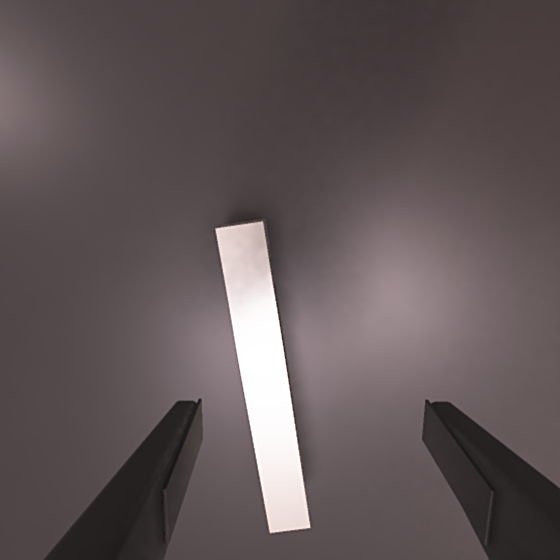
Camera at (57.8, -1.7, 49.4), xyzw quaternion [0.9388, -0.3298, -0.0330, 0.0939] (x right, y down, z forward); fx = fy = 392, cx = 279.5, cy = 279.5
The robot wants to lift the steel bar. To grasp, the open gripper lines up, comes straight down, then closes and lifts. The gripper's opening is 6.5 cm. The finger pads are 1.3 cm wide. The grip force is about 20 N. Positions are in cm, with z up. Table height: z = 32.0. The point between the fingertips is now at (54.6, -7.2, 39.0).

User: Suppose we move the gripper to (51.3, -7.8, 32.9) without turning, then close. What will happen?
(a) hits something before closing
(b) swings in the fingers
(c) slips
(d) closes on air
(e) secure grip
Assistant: e

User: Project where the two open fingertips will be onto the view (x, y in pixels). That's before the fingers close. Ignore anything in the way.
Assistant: (181, 398) and (322, 399)
